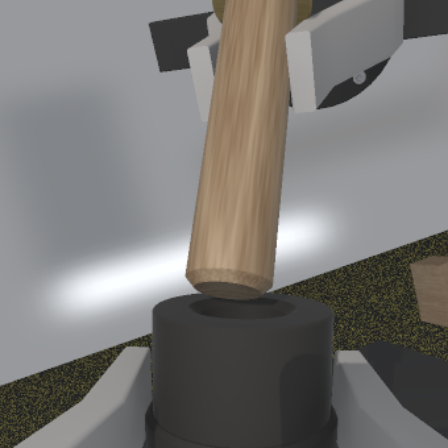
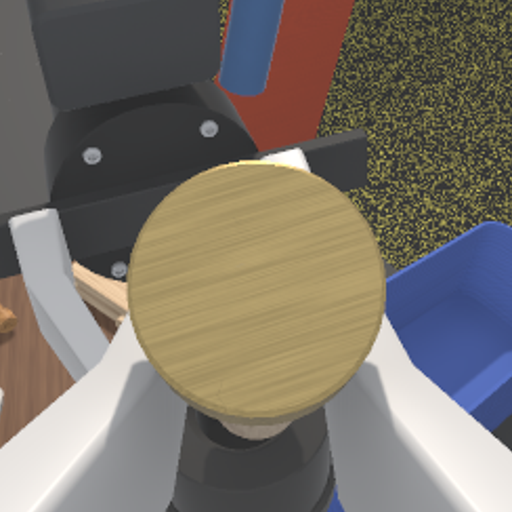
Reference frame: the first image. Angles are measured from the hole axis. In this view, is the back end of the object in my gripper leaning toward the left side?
No

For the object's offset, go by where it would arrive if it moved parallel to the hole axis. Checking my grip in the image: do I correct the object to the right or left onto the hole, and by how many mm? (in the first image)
Right, 3.0 mm

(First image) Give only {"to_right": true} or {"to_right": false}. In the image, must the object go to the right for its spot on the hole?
{"to_right": true}

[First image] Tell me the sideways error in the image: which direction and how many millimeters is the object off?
Left, 3.0 mm

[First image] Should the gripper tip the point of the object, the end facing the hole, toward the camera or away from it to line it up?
Away from it

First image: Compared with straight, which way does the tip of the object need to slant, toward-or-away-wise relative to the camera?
Away from the camera

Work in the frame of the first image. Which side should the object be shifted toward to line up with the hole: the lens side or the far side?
the lens side

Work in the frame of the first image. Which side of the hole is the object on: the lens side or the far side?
the far side

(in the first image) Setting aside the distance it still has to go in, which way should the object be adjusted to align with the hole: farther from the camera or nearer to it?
Nearer
